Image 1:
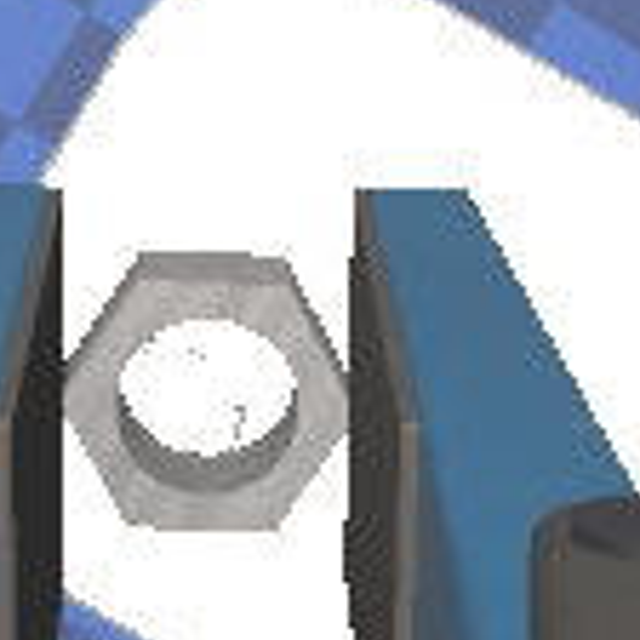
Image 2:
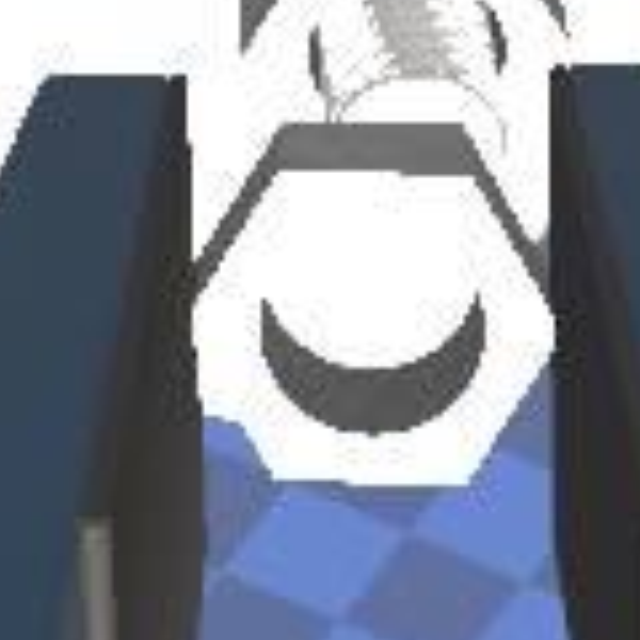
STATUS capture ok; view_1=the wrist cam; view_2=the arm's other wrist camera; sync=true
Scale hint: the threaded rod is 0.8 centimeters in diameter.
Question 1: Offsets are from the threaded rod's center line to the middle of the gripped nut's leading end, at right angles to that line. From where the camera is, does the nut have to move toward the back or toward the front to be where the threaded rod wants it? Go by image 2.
front

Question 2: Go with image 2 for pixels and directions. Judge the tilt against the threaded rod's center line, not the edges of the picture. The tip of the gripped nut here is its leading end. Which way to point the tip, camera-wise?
Toward the camera.

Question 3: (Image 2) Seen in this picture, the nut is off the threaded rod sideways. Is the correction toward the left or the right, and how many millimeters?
Toward the right, 2.4 mm

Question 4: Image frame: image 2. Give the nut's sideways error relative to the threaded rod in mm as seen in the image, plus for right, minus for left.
-2.4 mm
